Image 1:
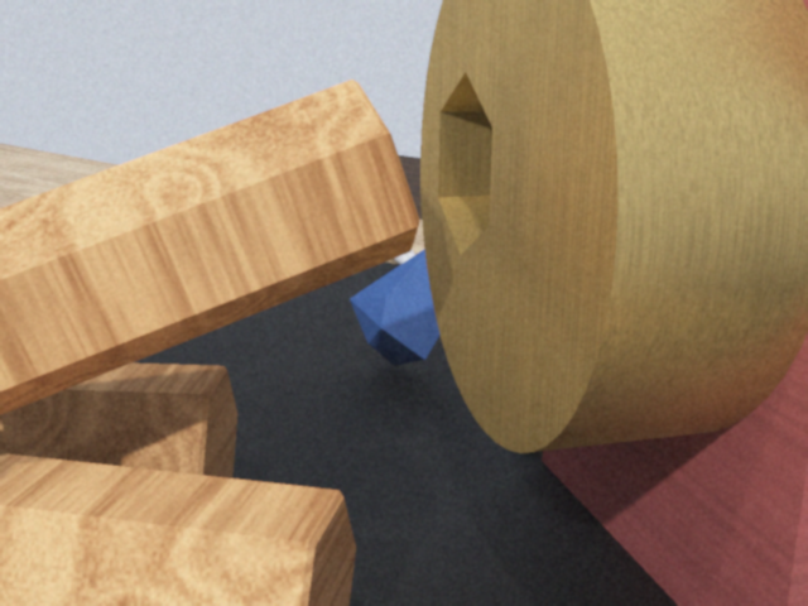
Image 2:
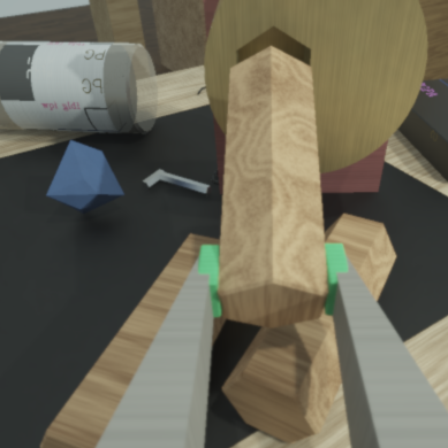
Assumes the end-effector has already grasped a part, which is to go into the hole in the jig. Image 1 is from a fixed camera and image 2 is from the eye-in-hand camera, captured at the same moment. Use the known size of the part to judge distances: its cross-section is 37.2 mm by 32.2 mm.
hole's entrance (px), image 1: (462, 165)
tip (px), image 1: (386, 166)
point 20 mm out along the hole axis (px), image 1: (367, 168)
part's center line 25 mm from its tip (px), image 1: (270, 211)
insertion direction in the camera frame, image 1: [0.96, -0.06, 0.26]
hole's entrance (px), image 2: (273, 73)
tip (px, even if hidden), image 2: (270, 86)
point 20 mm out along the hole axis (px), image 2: (274, 89)
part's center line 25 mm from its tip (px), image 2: (270, 129)
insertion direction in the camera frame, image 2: [0.00, -0.68, 0.73]
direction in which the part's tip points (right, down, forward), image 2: [0.01, -0.89, 0.46]
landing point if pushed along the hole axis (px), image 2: (269, 73)
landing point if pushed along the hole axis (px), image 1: (460, 164)
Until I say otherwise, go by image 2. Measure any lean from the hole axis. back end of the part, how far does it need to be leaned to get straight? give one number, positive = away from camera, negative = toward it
-19°
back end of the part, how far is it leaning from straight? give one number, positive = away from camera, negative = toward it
+19°
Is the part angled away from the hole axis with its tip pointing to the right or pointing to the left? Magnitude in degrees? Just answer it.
right, 3°
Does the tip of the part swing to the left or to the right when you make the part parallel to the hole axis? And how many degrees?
left, 3°
